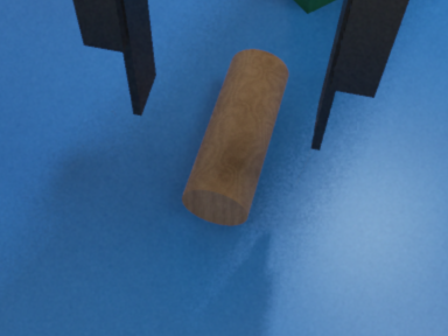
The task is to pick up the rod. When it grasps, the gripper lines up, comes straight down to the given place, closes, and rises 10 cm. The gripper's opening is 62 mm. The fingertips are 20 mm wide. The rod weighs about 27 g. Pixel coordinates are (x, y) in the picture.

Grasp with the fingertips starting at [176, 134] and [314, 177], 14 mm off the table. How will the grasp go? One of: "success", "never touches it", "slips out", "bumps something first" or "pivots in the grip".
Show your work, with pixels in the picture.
Way in: clear.
The fingers overlap it by 14 mm from their tips.
Width at the pads: 28 mm
Once gripped, the pads press on it head-on.
Weight: about 27 g
Center of mass: [238, 133], 10 mm horizontally from the middle of where it's gripped
The pads can hold that.
Answer: success
